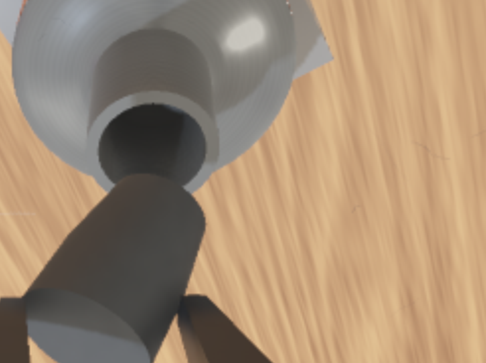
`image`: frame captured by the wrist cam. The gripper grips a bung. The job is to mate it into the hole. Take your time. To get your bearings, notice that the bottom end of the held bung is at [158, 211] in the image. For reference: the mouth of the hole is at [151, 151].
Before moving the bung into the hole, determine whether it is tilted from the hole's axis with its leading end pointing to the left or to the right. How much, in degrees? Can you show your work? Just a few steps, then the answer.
Leading end at [158, 211]
30 mm back along its center line: [94, 318]
If it were straight, that would be at [160, 306]
The difference has a component of 68.0 px to the left
At about 5.48 px/mm, that's 68.0 / 5.48 = 12.4 mm
Its back end leans asin(12.4 / 30) = 24° that way, so its leading end points to the right
Final answer: Right, 24°

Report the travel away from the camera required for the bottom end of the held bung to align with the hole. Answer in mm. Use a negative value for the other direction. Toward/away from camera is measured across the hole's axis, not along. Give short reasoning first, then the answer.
Leading end at [158, 211], hole at [151, 151]
Gap along the axis ≈ 37.9 mm
Pushed straight in, it lands at [156, 121]
Its miss has a component of 29.3 px nearer to the camera
Scale that way ≈ 3.63 px/mm
Offset = 29.3 / 3.63 = 8.1 mm
Final answer: +8.1

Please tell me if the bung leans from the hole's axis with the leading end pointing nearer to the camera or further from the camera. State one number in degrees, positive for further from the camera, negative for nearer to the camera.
-12
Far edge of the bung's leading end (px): [162, 245]
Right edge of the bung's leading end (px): [206, 225]
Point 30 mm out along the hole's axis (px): [152, 221]
